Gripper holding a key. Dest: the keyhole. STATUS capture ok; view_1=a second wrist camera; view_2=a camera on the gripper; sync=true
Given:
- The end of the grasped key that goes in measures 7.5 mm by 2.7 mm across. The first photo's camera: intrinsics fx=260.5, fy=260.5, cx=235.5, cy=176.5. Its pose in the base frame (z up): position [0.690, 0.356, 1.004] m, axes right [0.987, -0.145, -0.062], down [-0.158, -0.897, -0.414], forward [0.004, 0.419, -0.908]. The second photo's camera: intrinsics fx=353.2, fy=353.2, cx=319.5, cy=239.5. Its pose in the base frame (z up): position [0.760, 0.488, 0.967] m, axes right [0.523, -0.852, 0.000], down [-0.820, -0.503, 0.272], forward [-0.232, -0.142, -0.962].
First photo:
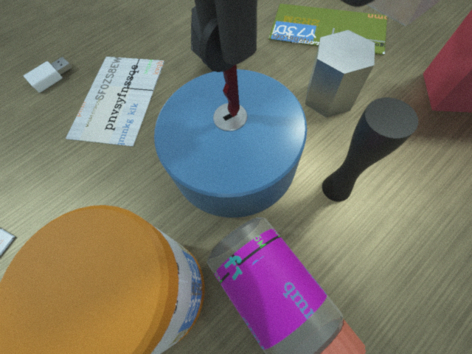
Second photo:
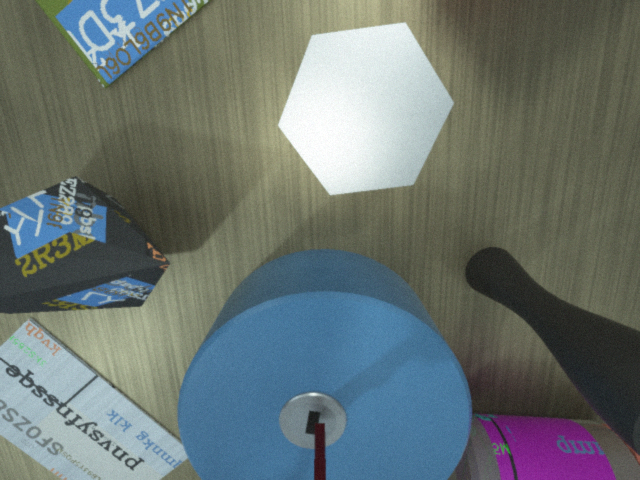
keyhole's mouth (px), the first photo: (230, 115)
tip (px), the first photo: (233, 114)
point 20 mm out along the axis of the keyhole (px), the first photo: (226, 90)
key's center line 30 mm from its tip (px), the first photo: (228, 72)
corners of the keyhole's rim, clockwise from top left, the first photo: (222, 117), (234, 110), (237, 114), (225, 121)
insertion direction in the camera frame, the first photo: [0.06, 0.41, 0.91]
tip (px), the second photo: (320, 426)
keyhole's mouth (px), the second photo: (312, 422)
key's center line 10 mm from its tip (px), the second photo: (320, 457)
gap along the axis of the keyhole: 2.2 mm
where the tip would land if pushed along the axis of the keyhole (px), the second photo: (320, 420)
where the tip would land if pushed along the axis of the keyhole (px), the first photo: (233, 117)

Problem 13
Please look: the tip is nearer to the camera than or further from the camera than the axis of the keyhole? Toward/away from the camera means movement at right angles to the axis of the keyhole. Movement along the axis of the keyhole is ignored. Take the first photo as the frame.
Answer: nearer

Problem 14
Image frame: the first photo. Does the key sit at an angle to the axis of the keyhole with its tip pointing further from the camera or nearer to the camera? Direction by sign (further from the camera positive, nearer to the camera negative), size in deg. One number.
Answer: 0

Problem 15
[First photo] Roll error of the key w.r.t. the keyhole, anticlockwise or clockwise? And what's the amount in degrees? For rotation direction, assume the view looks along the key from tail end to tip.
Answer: anticlockwise, 9°
